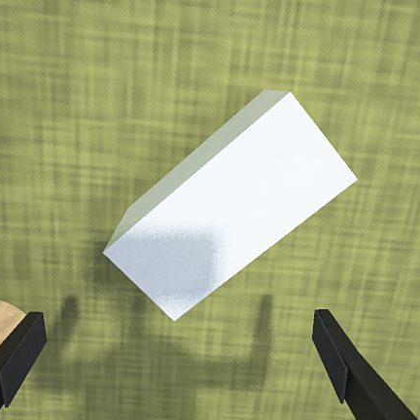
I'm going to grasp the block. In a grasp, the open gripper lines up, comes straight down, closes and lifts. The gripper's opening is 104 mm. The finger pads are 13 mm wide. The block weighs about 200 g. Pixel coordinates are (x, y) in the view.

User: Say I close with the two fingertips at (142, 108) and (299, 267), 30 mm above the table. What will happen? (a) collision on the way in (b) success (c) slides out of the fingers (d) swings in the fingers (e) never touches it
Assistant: b
